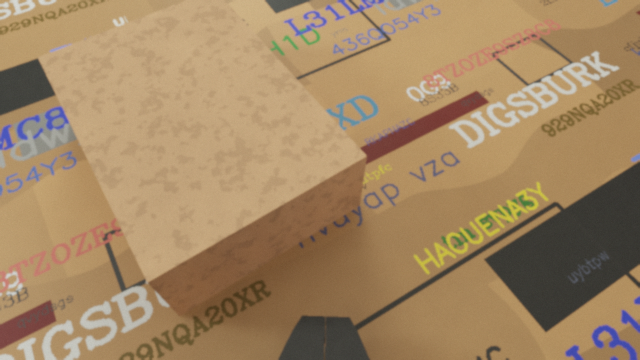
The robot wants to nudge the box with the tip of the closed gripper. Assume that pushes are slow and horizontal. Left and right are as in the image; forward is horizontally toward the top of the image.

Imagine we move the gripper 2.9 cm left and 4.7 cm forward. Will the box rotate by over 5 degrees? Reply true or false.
false

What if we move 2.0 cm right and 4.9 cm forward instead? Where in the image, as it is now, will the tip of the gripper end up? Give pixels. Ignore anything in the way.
(380, 187)

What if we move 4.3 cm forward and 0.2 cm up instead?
(324, 199)

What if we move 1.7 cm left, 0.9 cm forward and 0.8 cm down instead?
(273, 306)
